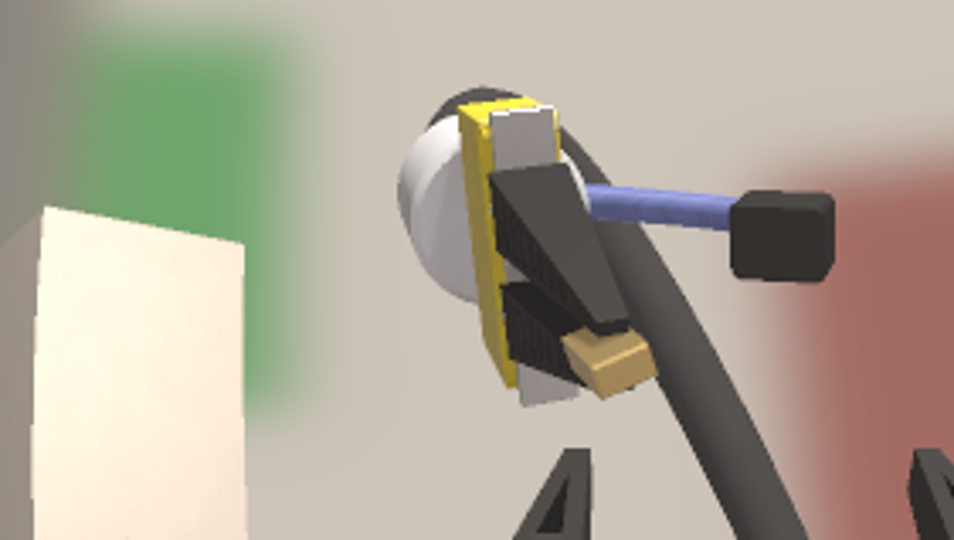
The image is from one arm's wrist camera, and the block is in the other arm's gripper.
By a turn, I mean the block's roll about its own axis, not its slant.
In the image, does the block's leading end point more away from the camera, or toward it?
Toward
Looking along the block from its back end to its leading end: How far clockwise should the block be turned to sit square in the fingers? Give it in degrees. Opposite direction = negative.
-14
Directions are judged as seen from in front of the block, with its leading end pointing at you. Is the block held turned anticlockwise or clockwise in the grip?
Anticlockwise
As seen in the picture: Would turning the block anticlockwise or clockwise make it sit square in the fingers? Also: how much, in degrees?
14 deg clockwise
